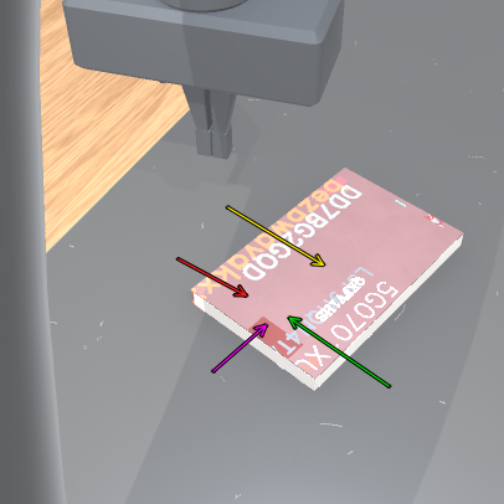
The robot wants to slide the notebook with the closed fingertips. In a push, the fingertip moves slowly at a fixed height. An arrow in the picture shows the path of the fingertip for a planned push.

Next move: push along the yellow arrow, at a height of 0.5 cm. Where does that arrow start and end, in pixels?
From (227, 207) to (323, 264)

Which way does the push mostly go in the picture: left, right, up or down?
right

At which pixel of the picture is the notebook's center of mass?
(331, 267)

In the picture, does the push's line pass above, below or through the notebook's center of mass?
Through it

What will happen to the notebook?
It slides along with almost no turn.
